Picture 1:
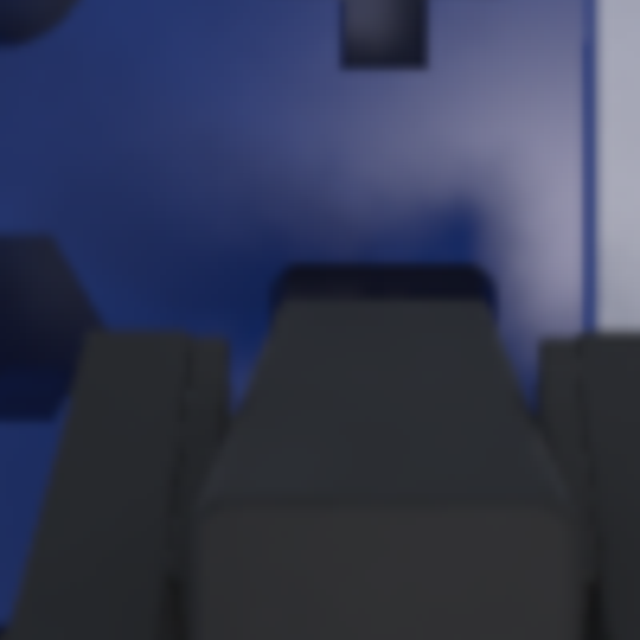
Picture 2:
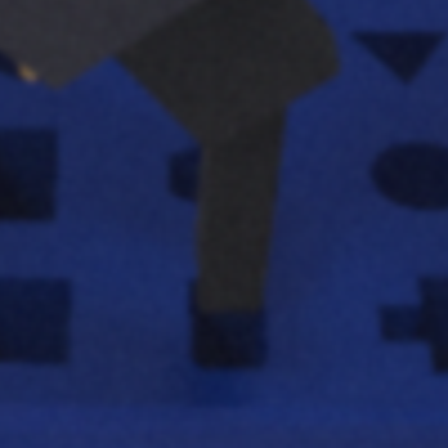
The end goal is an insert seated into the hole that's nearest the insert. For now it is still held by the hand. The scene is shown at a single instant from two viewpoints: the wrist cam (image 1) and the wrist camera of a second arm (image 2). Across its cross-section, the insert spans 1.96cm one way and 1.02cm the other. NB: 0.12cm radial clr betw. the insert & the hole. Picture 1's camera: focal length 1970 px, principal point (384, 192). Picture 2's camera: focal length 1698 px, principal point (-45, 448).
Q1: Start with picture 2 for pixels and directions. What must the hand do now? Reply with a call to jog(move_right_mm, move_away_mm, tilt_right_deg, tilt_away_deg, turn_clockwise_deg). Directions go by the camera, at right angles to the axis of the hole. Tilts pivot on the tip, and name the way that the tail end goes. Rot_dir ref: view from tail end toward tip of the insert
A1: jog(0.8, 0.1, 0, 0, 0)
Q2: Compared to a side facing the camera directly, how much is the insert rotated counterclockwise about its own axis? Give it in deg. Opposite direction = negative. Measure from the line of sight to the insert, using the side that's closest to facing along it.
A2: +7
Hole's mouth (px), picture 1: (383, 327)
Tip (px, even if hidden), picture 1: (384, 354)
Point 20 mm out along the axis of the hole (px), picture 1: (384, 360)
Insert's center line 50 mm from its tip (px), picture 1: (384, 473)
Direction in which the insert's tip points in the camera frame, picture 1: [0.00, -0.07, 1.00]
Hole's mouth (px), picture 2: (227, 321)
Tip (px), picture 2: (228, 271)
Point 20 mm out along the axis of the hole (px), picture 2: (237, 230)
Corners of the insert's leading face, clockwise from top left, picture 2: (198, 232), (252, 232), (259, 312), (202, 311)
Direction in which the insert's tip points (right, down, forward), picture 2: [0.05, 0.65, 0.76]
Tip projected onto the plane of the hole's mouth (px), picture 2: (222, 321)
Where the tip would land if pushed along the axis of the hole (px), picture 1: (383, 336)
